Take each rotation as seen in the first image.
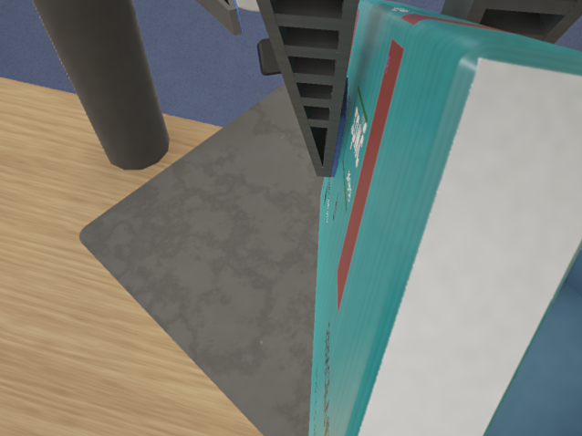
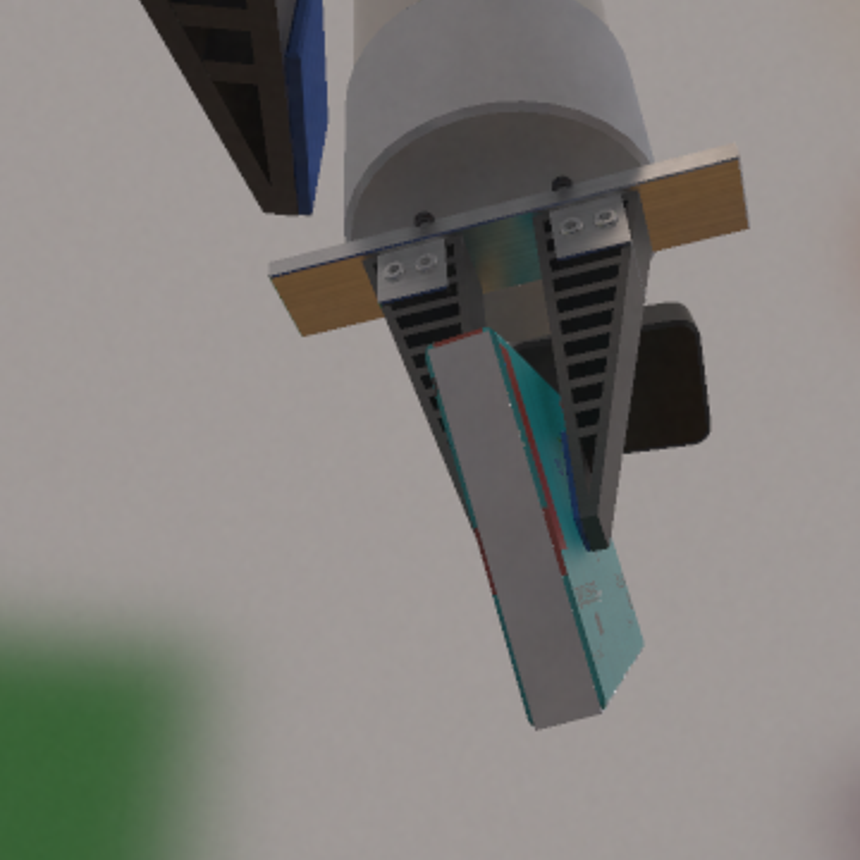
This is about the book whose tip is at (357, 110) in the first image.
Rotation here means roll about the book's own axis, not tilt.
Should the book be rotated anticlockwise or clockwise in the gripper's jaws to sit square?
anticlockwise
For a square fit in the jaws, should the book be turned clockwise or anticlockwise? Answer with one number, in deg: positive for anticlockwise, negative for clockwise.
5
